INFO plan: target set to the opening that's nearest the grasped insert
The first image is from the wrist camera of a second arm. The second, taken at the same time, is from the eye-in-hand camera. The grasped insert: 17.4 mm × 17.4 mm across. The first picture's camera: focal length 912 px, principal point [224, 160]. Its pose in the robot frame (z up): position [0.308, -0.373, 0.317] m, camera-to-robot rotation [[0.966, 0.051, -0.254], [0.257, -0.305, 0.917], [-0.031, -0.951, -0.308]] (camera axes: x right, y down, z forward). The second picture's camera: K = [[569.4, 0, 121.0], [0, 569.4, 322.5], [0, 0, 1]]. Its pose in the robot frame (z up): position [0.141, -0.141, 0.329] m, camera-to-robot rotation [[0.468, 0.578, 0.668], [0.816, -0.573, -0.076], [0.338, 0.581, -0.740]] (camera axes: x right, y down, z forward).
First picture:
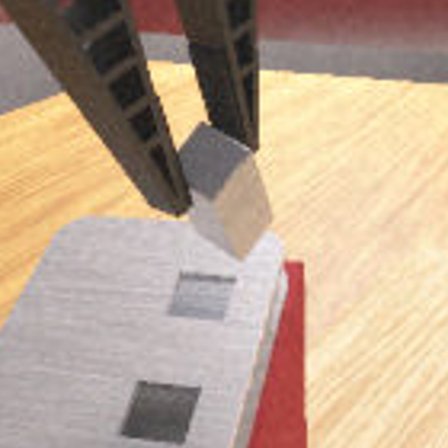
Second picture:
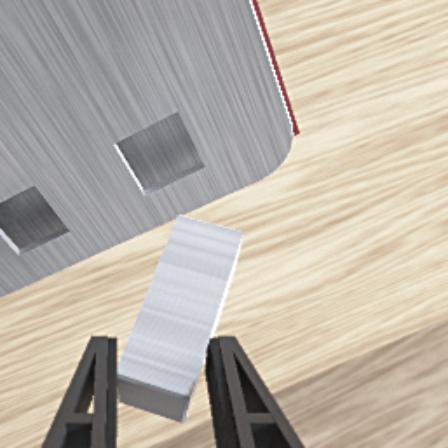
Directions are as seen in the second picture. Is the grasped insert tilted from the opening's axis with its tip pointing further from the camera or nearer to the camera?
Nearer

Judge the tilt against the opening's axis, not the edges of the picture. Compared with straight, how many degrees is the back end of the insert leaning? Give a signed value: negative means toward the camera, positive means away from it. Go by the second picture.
+9°

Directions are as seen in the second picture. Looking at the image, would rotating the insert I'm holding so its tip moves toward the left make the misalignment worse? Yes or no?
No

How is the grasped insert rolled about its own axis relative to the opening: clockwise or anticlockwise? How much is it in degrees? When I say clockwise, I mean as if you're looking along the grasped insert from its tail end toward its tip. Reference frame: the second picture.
28° clockwise

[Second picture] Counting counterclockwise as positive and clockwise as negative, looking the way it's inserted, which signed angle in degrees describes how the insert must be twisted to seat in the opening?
28°

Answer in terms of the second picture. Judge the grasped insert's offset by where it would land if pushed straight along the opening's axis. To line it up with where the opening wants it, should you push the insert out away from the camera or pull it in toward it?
Pull in

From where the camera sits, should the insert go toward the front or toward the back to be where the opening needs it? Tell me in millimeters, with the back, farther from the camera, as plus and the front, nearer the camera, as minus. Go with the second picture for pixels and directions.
-12.3 mm

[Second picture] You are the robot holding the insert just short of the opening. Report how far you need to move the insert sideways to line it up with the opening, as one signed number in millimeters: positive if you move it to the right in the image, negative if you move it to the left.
-7.6 mm

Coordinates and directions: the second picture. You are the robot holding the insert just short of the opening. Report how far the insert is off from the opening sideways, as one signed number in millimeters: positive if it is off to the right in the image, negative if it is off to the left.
+7.6 mm
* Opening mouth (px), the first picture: [200, 296]
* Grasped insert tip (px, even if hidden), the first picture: [236, 226]
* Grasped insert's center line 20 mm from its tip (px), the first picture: [224, 201]
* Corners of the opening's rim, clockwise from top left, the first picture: [179, 272], [237, 277], [223, 321], [163, 315]
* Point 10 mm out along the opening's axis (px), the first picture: [196, 273]
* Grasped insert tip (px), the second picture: [207, 241]
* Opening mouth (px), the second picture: [160, 156]
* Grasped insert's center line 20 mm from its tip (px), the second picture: [186, 302]
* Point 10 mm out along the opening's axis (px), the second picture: [164, 175]
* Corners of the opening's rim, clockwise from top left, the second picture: [113, 144], [178, 111], [205, 167], [144, 196]
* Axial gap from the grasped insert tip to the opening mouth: 27.0 mm
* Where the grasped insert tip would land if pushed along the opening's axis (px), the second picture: [193, 184]
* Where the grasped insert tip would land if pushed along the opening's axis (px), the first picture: [244, 289]
